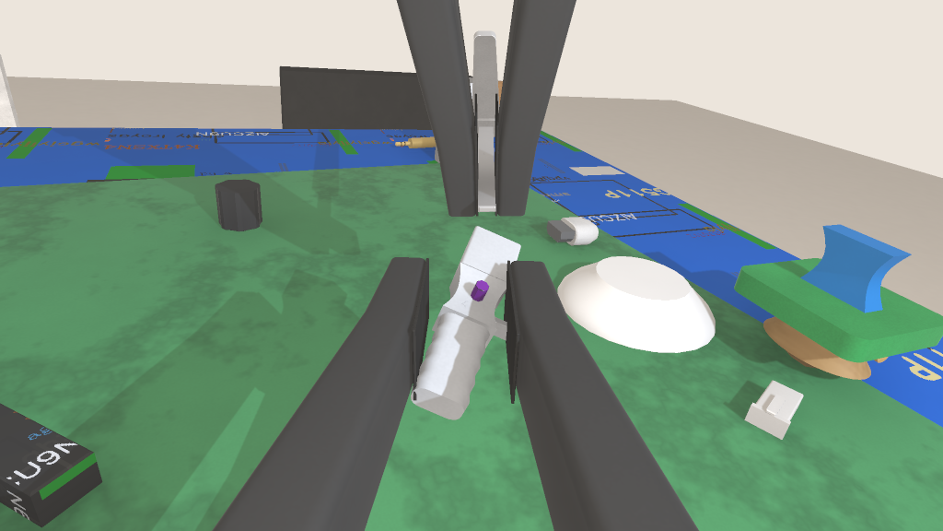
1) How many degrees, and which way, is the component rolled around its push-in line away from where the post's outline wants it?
20° clockwise.
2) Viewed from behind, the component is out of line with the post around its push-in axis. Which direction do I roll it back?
Counterclockwise
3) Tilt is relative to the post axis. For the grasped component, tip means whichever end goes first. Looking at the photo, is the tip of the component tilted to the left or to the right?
To the right.
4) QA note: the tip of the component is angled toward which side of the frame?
Right
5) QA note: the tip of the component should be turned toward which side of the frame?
Left
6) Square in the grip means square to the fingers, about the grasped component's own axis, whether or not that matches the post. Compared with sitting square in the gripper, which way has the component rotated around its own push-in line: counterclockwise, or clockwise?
It has rotated clockwise, by 18 degrees.
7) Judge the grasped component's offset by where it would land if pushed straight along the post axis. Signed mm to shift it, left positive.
2 mm
